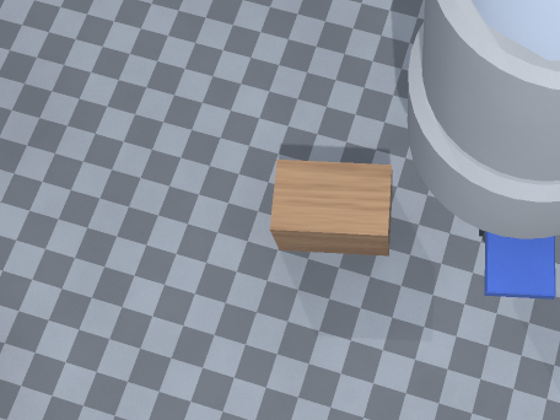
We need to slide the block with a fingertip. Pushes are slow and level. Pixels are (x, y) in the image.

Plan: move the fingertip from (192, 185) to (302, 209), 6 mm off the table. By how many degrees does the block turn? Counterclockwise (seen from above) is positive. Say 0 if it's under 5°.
0
